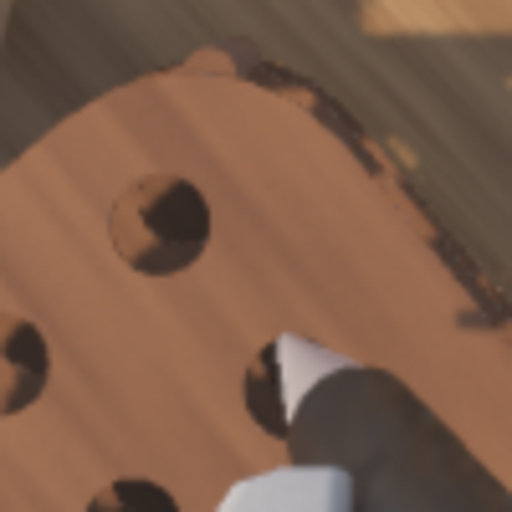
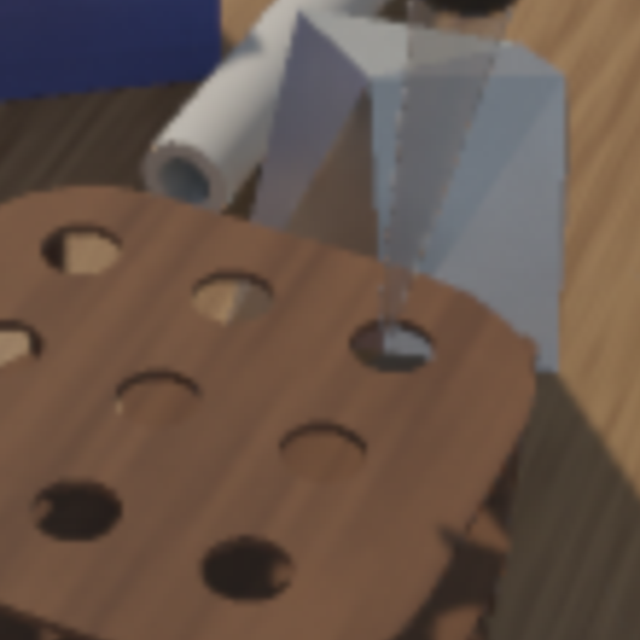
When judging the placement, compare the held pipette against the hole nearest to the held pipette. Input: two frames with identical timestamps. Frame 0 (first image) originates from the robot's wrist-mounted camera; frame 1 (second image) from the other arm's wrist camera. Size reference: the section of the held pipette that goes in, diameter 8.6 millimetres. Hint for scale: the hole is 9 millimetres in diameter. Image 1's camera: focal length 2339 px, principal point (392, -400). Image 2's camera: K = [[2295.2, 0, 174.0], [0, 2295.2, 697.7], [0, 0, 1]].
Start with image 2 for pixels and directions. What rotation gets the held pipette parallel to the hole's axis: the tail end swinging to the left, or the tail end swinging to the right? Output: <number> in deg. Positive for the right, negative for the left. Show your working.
Tip at (386, 329)
30 mm back along its center line: (441, 91)
If it were straight, that would be at (413, 61)
The difference has a component of 30.0 px to the right
At about 11.54 px/mm, that's 30.0 / 11.54 = 2.6 mm
Its tail end leans asin(2.6 / 30) = 5° that way, so its tip points to the left
Answer: -5
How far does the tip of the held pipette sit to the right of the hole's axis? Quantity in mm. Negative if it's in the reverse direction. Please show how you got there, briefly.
Tip at (386, 329), hole at (323, 451)
Gap along the axis ≈ 14.0 mm
Pushed straight in, it lands at (376, 436)
Its miss has a component of 51.5 px to the right
Scale that way ≈ 9.87 px/mm
Offset = 51.5 / 9.87 = 5.2 mm
Answer: 5.2
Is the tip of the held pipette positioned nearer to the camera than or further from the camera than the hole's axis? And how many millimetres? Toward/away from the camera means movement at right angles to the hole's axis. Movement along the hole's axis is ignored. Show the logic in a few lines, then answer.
Tip at (386, 329), hole at (323, 451)
Gap along the axis ≈ 14.0 mm
Pushed straight in, it lands at (376, 436)
Its miss has a component of 19.8 px further from the camera
Scale that way ≈ 6.66 px/mm
Offset = 19.8 / 6.66 = 3.0 mm
Answer: further, 3.0 mm
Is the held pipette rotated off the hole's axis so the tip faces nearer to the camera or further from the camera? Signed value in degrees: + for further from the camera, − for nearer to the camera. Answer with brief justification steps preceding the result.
If it were straight, the held pipette would be seen about 51° from end-on
It's seen about 44° from end-on
Its tail end leans 51 - 44 = 7° nearer to the camera, so its tip points further from the camera
Answer: 7
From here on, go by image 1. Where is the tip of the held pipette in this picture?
(288, 343)
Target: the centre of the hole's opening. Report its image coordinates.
(294, 388)
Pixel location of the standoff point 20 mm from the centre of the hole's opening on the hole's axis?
(283, 434)
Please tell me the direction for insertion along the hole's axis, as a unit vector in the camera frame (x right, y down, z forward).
[0.00, 0.15, 0.99]
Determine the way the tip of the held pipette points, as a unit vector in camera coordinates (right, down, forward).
[-0.15, 0.16, 0.97]
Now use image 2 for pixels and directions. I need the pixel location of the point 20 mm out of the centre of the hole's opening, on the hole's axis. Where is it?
(335, 295)
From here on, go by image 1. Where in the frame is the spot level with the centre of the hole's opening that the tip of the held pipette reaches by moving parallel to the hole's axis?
(295, 318)
